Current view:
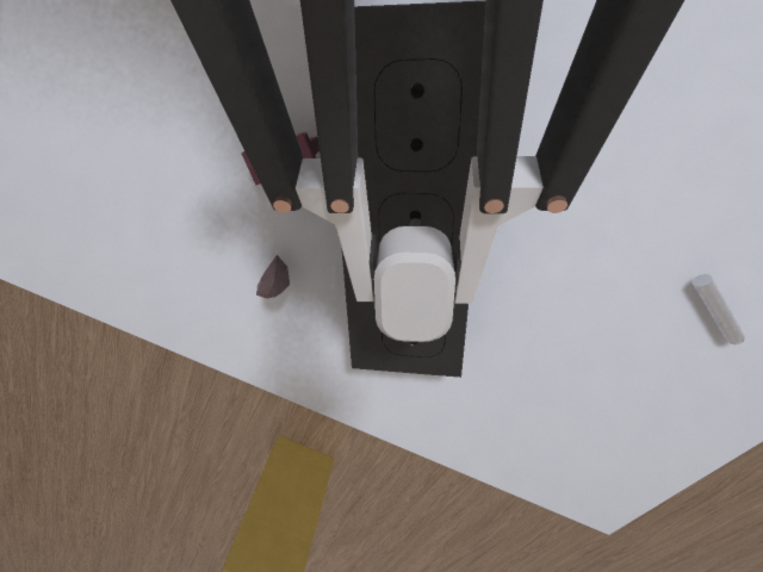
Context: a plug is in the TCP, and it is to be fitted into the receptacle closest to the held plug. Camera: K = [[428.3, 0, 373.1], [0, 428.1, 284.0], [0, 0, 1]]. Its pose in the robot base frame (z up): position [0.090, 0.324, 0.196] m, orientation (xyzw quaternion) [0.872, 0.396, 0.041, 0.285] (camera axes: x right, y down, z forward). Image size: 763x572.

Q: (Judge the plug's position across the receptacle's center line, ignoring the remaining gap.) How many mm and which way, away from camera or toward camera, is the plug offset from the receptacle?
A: 1.5 mm toward the camera.
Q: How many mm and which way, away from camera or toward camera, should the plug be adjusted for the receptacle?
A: 1.5 mm away from the camera.
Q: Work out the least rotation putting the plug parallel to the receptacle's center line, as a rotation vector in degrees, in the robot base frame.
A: [3, -2, 0]
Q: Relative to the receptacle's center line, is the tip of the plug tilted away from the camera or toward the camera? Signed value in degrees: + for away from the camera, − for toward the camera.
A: 0.6
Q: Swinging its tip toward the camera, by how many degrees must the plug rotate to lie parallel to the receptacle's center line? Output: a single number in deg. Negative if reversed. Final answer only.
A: 0.6
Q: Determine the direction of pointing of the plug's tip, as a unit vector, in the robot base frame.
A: [-0.04, -0.05, -1.00]
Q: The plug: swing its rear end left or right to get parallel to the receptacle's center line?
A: Left
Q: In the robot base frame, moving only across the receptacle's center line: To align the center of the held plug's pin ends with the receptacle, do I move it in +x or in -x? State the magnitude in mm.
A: 0.6 mm +x
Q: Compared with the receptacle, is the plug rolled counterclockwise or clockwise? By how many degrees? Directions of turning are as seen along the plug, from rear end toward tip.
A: 0.0°
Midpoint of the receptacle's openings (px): (414, 237)
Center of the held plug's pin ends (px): (414, 244)
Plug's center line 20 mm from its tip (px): (414, 268)
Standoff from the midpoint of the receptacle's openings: 9.7 mm
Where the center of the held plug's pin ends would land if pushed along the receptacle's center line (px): (416, 234)
